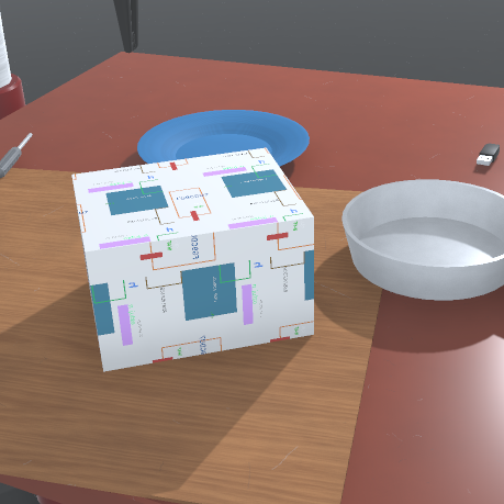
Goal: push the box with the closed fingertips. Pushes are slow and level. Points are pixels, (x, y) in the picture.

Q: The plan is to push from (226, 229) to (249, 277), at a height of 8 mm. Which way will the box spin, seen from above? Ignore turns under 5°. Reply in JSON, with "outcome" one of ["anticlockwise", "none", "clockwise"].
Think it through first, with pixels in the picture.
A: In the picture, it goes mostly down.
The center of mass is at (189, 252). Projected to the push's height, it's at (193, 296).
The push's line passes right of the center of mass.
Pushing down, right of the center of mass, turns it clockwise.
Answer: {"outcome": "clockwise"}
